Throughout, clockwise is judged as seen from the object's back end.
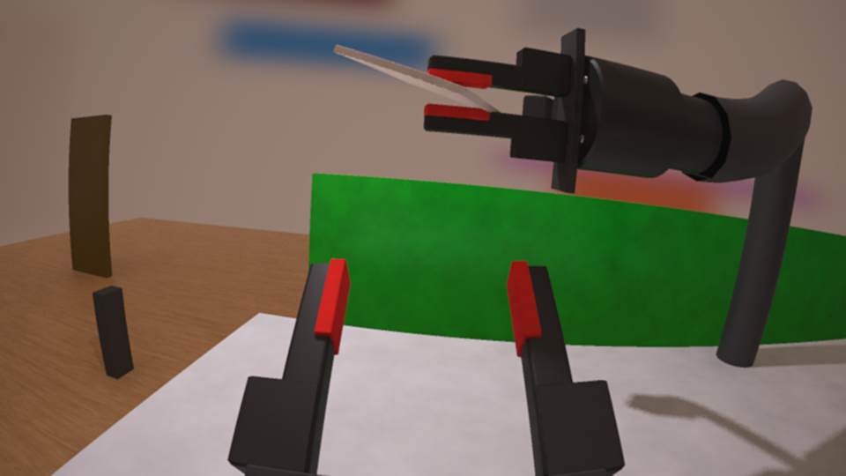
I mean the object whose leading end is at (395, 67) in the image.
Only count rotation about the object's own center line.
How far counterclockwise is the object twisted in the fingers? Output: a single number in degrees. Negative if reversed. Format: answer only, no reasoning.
18
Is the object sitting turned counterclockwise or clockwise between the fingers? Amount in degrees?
Counterclockwise, 18 degrees
